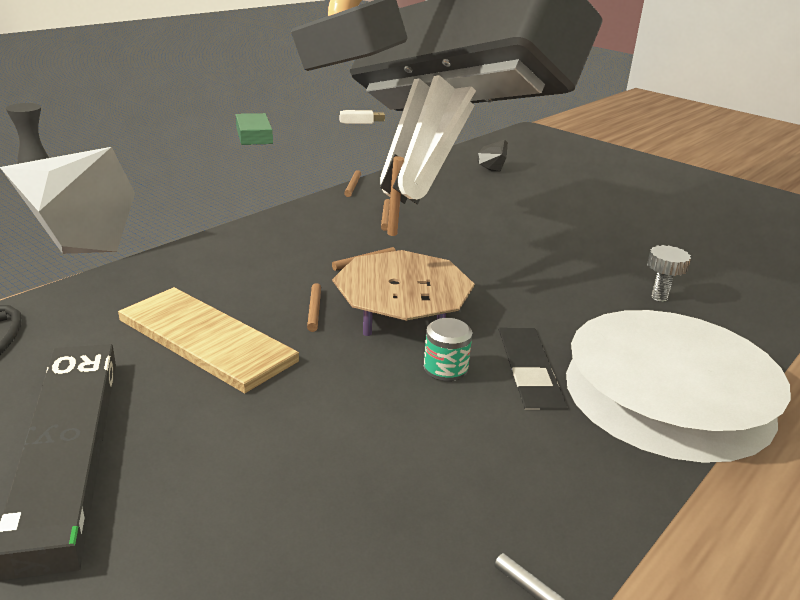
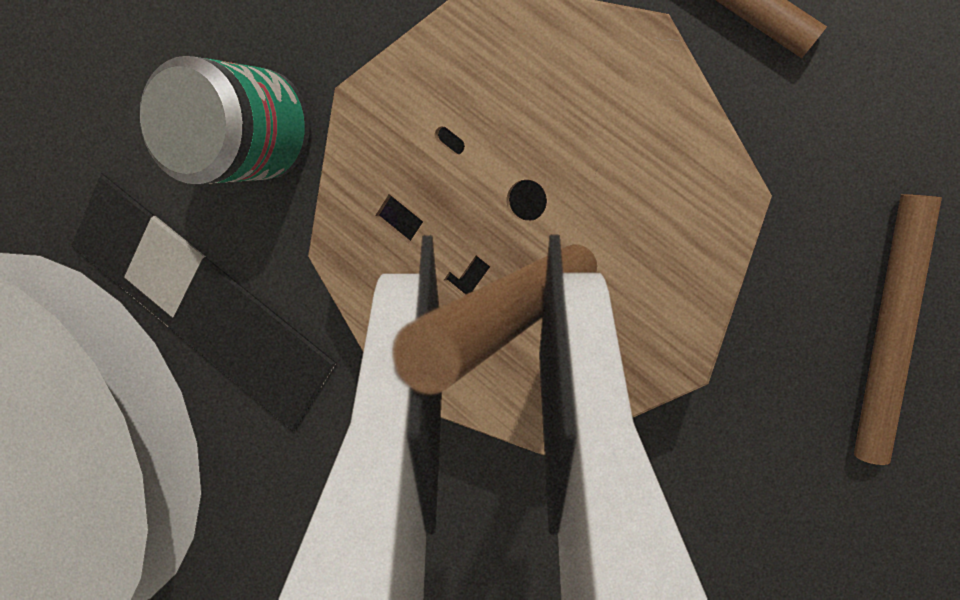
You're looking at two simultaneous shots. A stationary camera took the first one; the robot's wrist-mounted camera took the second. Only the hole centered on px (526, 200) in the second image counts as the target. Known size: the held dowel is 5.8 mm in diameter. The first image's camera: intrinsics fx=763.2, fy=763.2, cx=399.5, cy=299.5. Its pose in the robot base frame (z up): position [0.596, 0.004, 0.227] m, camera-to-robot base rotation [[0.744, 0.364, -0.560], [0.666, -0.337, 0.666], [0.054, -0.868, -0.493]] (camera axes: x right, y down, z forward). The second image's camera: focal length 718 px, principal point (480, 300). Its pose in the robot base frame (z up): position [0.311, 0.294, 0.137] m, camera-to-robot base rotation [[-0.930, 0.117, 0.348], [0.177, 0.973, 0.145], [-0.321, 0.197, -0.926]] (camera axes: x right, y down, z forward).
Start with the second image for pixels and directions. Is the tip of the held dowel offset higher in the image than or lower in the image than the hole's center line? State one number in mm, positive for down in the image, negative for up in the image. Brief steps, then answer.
Leading end at (575, 265), hole at (526, 200)
Gap along the axis ≈ 23.4 mm
Pushed straight in, it lands at (604, 244)
Its miss has a component of 40.8 px down in the image
Scale that way ≈ 6.04 px/mm
Offset = 40.8 / 6.04 = 6.8 mm
Answer: 6.8

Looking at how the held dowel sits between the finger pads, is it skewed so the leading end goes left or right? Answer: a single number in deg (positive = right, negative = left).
21

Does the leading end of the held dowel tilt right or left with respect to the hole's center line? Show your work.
Leading end at (575, 265)
30 mm back along its center line: (498, 312)
If it were straight, that would be at (513, 314)
The difference has a component of 15.3 px left
At about 10.09 px/mm, that's 15.3 / 10.09 = 1.5 mm
Its tail end leans asin(1.5 / 30) = 3° that way, so its leading end points right
Answer: Right
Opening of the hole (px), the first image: (394, 281)
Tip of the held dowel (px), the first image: (392, 233)
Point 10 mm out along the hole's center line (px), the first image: (395, 266)
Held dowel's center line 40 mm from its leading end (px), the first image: (398, 168)
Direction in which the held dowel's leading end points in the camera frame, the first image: [-0.08, 0.85, 0.53]
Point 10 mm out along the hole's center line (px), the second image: (509, 205)
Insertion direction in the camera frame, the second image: [0.32, -0.20, 0.93]
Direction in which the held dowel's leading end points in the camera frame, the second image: [0.37, -0.19, 0.91]
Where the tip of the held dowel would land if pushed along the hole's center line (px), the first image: (390, 269)

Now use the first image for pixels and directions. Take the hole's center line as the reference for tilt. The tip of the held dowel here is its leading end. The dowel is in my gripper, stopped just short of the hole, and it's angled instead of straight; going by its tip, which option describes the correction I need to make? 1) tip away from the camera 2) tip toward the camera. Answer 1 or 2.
2

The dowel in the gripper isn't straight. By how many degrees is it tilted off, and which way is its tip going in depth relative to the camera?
2°, tip away from the camera
